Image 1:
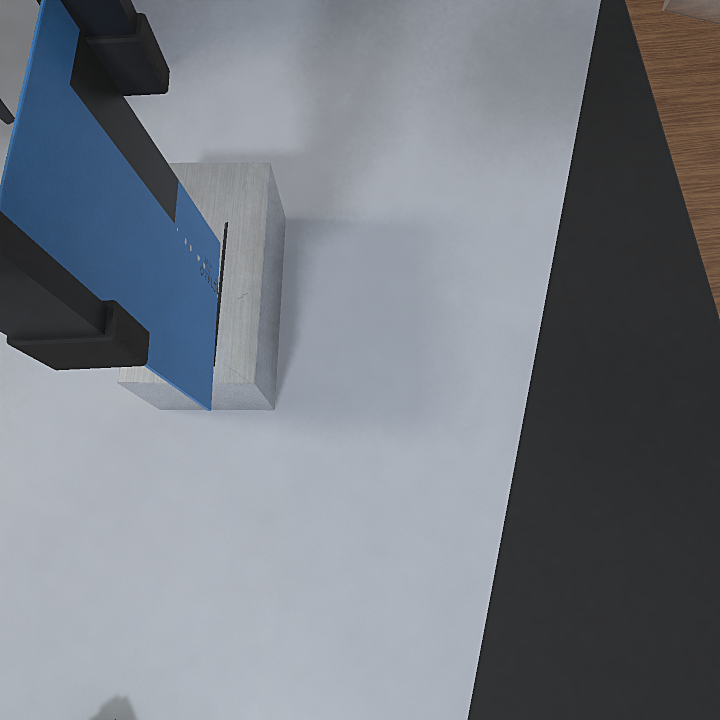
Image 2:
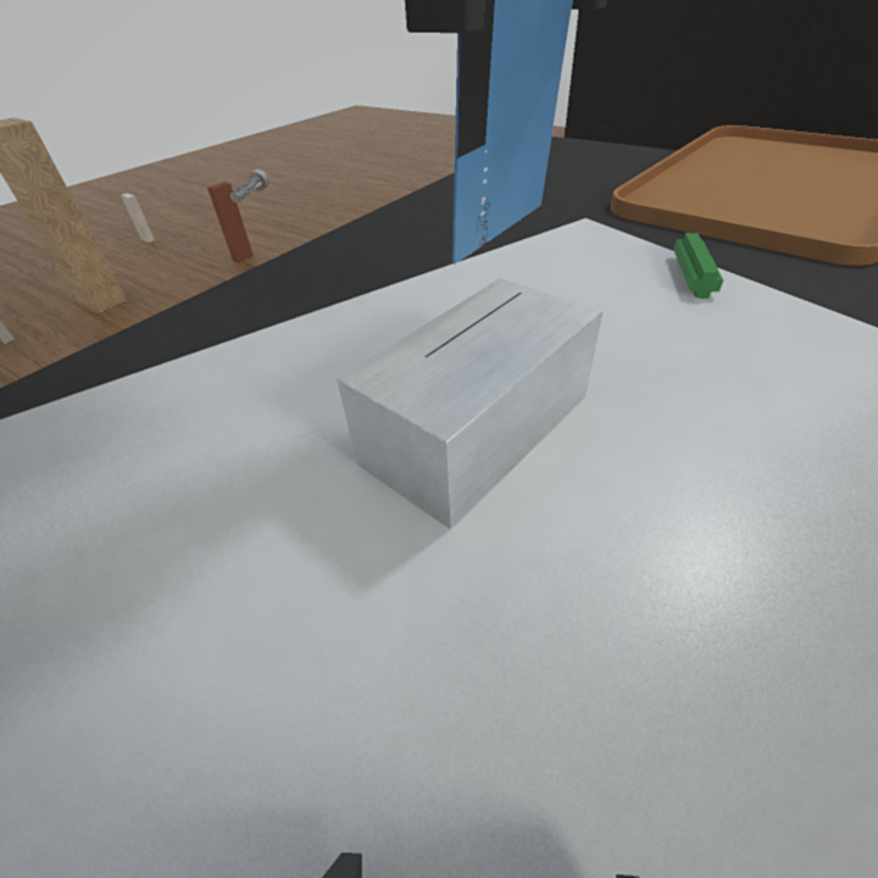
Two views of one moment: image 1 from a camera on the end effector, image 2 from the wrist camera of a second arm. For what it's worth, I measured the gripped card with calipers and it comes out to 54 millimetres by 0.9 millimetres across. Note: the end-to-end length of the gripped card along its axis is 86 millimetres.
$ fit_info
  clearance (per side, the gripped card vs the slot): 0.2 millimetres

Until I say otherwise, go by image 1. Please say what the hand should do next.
Tilt the gripped card's tail end 6° right and 3° down in the image, pivoting on its tip. Turn it 3° clockwise, as seen from its tail end. Shift the gripped card 6.1 mm left and 20.8 mm up in the image. Then slide it straight in.
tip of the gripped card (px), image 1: [214, 322]
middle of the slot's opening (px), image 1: [220, 291]
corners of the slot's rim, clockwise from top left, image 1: [224, 224], [228, 224], [215, 363], [211, 363]
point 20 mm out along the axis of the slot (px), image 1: [203, 264]
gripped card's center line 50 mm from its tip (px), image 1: [131, 229]
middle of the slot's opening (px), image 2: [477, 322]
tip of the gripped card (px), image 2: [500, 232]
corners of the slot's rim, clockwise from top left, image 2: [426, 355], [518, 293], [520, 294], [428, 356]
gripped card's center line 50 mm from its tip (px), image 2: [517, 55]
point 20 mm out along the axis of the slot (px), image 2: [477, 268]
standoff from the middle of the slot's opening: 23.5 mm
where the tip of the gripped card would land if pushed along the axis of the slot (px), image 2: [497, 294]
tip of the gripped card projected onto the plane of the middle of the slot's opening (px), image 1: [233, 348]
